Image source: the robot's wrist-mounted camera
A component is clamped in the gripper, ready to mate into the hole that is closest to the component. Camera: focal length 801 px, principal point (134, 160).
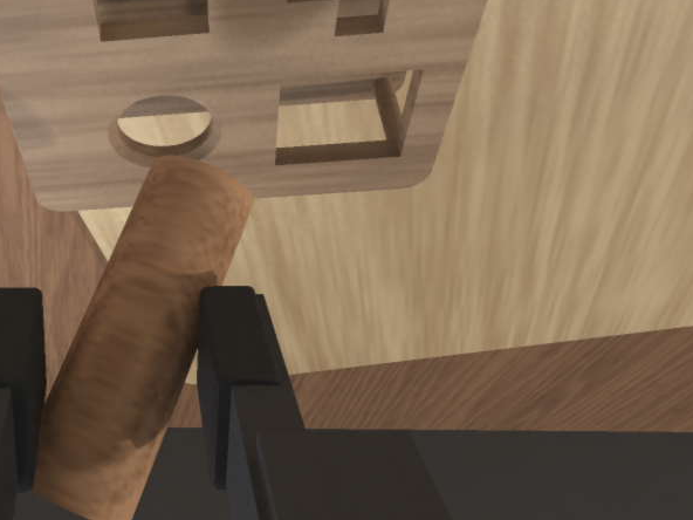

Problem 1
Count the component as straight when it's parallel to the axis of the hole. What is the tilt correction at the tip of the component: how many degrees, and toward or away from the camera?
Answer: 13° away from the camera
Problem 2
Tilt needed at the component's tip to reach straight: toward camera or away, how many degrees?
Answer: Away, 13°
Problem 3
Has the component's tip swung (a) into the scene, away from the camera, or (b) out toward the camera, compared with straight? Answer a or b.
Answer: b
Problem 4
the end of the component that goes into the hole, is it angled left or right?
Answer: right
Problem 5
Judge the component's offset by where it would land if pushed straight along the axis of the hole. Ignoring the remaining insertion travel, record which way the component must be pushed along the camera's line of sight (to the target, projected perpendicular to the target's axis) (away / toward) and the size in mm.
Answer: Away, 10.0 mm
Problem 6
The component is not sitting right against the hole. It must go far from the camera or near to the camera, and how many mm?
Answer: Far from the camera, by 10.0 mm.
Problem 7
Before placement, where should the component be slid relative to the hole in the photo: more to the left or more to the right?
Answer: It should be slid more to the left.
